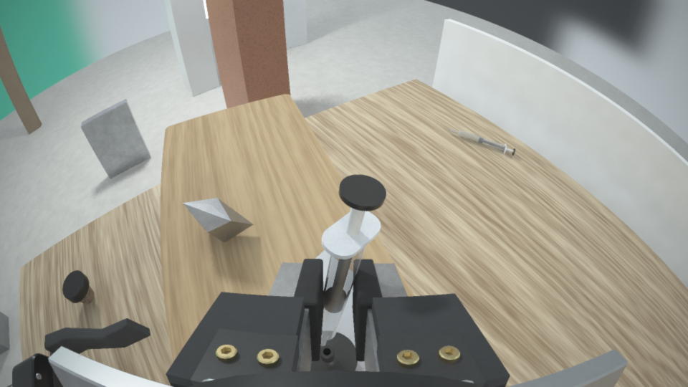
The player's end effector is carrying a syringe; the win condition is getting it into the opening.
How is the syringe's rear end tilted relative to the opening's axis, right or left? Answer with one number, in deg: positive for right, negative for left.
+7

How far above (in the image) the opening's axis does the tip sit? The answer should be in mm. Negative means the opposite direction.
-2

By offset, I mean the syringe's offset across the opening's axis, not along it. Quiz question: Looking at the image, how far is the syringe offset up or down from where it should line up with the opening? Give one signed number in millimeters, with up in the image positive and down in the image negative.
-2 mm

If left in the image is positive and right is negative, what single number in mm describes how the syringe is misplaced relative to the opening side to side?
+1 mm

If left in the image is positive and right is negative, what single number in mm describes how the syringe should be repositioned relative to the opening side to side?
-1 mm

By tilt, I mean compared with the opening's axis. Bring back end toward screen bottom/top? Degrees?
Toward screen bottom, 5°

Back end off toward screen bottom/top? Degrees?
Toward screen top, 5°

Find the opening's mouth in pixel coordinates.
[326, 351]

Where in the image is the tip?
[322, 343]

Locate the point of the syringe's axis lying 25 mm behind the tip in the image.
[327, 326]

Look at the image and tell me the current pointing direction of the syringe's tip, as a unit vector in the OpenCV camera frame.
[-0.14, 0.73, 0.67]

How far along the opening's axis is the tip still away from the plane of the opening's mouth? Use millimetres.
Hard to tell from nearly end-on: about 20 to 40 mm. A look from the side would settle it.

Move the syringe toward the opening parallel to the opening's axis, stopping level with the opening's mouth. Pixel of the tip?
[325, 354]
